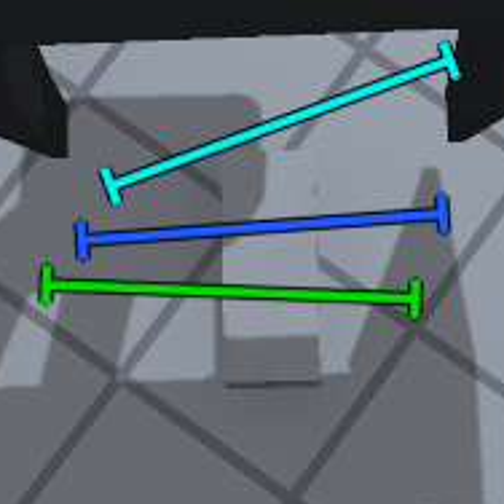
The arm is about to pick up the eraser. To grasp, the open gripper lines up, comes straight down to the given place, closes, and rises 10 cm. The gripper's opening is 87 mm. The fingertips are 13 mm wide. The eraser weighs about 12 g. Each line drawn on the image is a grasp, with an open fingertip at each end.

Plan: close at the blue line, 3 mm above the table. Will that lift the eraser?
Yes.
